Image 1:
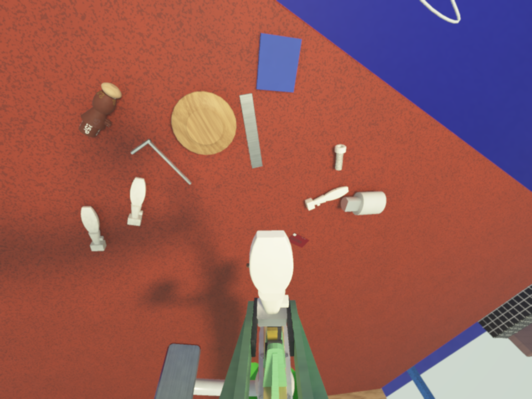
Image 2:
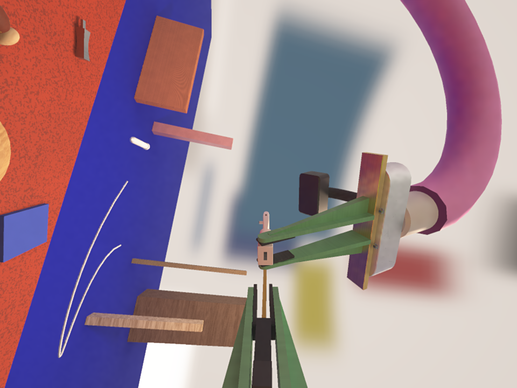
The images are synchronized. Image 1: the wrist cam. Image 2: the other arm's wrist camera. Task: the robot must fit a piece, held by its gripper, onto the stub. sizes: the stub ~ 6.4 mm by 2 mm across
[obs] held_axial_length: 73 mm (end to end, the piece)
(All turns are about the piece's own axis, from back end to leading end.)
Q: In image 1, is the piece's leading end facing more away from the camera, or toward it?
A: away
